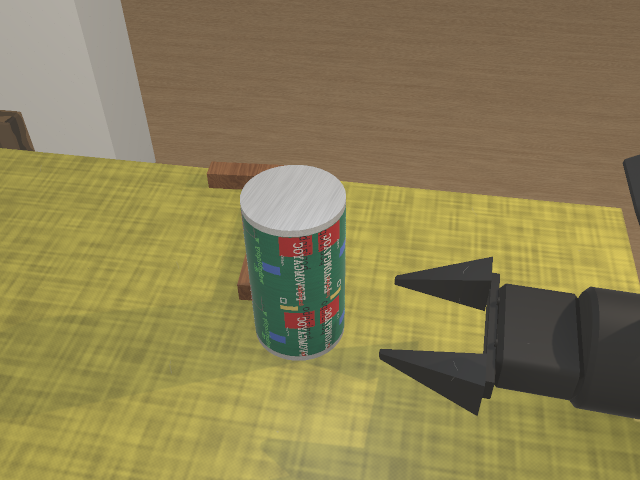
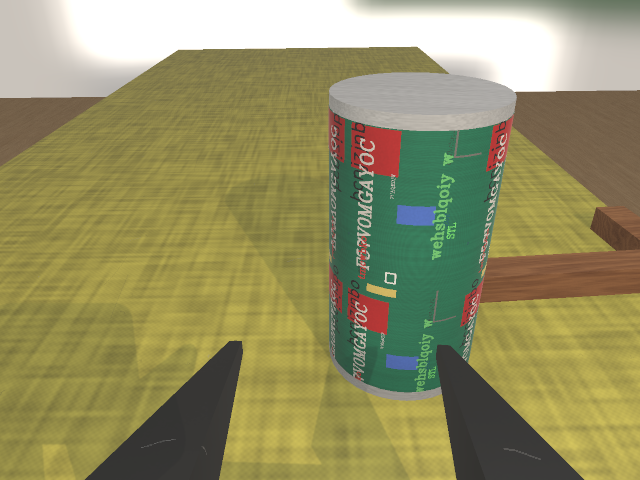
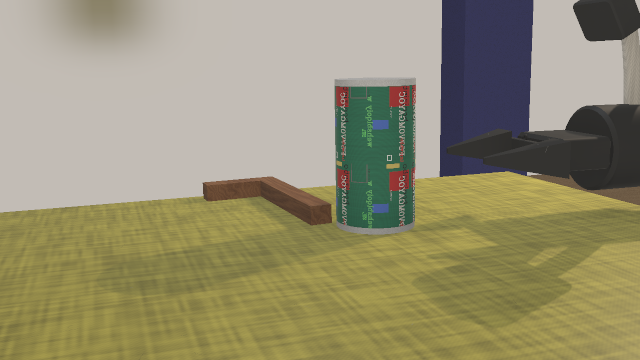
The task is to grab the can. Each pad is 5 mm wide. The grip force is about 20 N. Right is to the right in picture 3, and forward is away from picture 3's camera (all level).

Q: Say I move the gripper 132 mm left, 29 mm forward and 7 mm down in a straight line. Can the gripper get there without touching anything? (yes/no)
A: no
